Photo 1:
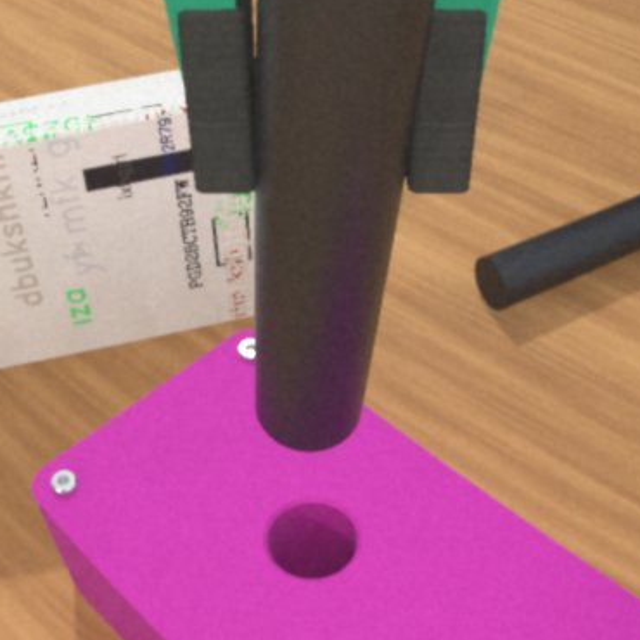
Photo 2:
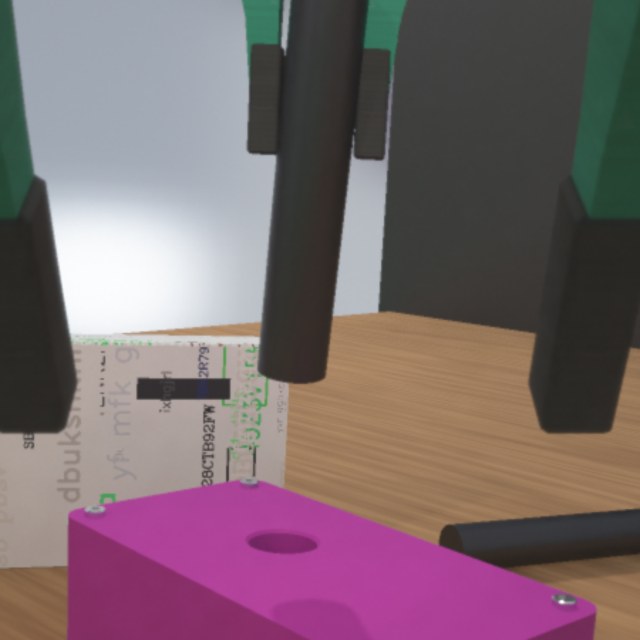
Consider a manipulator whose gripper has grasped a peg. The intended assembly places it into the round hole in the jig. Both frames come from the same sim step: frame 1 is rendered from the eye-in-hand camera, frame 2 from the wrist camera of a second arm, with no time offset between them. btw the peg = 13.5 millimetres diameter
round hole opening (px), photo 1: (312, 537)
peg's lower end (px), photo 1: (308, 404)
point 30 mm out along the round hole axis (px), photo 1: (308, 424)
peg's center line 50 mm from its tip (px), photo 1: (334, 117)
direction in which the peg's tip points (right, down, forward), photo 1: [-0.06, 0.68, 0.73]
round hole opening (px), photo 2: (283, 541)
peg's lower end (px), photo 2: (291, 371)
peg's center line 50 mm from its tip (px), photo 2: (318, 106)
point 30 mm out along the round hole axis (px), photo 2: (290, 394)
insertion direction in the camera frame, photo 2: [-0.05, 0.98, 0.20]
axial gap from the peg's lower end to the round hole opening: 34.5 mm
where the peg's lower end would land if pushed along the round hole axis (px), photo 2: (283, 541)
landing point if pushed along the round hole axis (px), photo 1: (312, 538)

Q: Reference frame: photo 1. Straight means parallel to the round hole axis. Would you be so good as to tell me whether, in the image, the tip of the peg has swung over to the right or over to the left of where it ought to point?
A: It has swung 3.3° over to the left.

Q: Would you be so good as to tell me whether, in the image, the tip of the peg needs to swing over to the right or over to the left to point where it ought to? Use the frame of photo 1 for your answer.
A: It needs to swing 3.3° over to the right.

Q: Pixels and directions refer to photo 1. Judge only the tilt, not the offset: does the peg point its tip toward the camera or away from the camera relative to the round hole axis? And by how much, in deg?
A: away, 9.1 degrees

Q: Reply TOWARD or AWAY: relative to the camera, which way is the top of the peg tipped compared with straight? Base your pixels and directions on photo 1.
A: TOWARD

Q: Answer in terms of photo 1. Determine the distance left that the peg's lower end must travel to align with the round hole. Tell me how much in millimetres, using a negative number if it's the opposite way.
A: 0.1
